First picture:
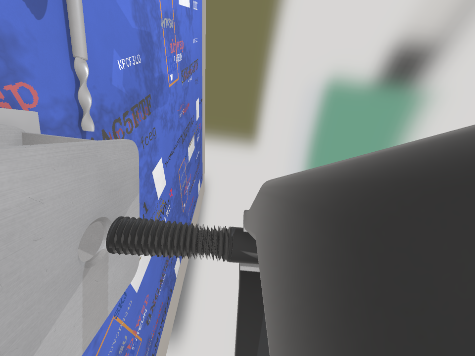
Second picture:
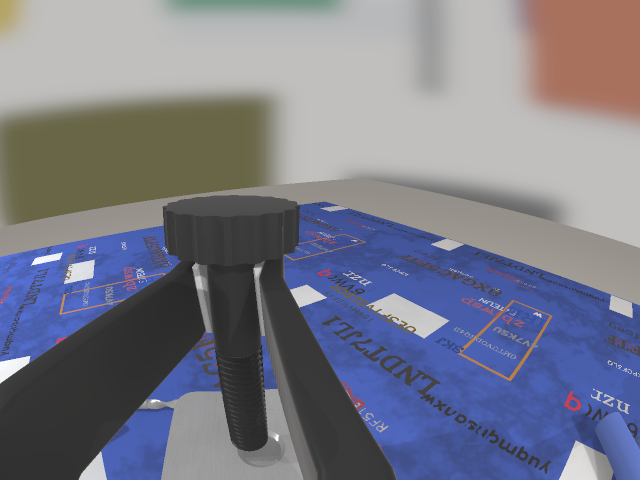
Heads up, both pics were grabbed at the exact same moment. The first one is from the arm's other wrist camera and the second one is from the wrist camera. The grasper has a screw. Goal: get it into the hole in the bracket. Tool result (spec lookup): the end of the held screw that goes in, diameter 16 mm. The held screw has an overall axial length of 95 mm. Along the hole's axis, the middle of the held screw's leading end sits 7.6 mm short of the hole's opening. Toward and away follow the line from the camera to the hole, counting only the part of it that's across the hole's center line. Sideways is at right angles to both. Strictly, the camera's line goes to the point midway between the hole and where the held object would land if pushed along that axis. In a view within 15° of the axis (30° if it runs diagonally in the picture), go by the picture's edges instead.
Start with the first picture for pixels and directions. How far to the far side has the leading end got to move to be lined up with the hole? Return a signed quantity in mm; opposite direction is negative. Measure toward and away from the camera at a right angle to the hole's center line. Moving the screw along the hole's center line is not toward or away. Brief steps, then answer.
The first picture: leading end at [116, 234], hole at [97, 241]
The second picture: leading end at [249, 437], hole at [261, 447]
Let g be the gap along the axis, d the offset away from the first picture's camera, and s the offset downward in the first picture
s ≈ -3.6 mm
In the first picture it looks 5.6 mm out along the axis: 0.86 g + 0.51 d + 0.01 s = 5.6
In the second picture it looks -4.0 mm across the axis (right is positive): 0.65 d + 0.76 s = -4.0
Solving: g = 7.7 mm, d = -1.9 mm
Answer: 1.9
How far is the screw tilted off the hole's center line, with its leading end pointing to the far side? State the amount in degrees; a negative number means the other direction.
-4
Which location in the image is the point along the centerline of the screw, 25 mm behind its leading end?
[175, 239]
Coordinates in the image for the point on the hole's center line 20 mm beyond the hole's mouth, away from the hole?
[144, 245]
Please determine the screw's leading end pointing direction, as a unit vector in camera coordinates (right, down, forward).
[-0.98, -0.13, -0.12]
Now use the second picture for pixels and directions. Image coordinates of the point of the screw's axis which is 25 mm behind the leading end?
[243, 396]
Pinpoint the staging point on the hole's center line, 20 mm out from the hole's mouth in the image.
[256, 420]
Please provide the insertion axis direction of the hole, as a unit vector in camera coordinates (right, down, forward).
[-0.02, 0.95, 0.31]
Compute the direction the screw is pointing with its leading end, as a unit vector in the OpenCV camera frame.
[-0.04, 0.97, 0.25]
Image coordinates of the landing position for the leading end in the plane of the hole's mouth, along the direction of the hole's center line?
[251, 447]
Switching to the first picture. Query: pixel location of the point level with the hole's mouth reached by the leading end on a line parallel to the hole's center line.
[97, 232]
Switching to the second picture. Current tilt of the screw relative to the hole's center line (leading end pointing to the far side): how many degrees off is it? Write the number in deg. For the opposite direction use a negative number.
-3
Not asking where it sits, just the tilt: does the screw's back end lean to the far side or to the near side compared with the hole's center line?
far side
